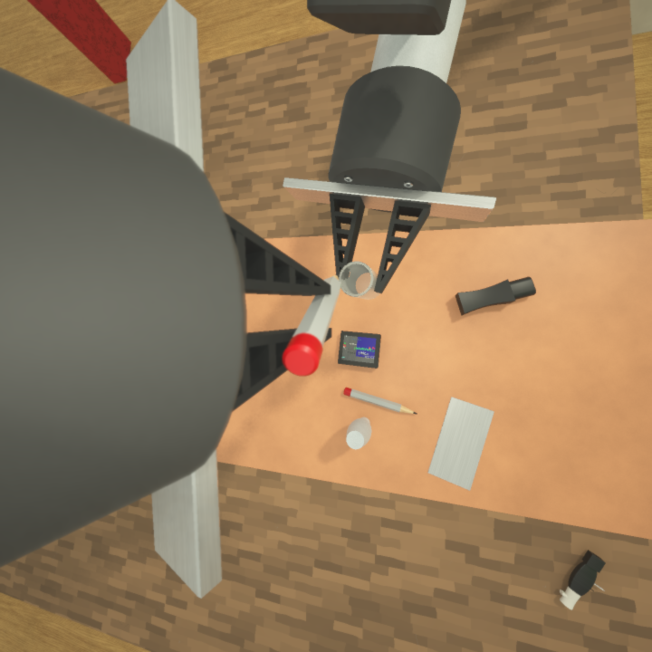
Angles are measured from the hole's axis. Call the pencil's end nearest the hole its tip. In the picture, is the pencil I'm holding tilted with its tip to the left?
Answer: Yes
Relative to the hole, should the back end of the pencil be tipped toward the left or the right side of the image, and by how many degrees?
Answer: Toward the left side, 8 degrees
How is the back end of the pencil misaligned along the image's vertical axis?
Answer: Tilted down
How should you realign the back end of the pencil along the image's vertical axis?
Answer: Tilt it up
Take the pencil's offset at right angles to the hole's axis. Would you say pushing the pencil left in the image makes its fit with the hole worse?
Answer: Yes
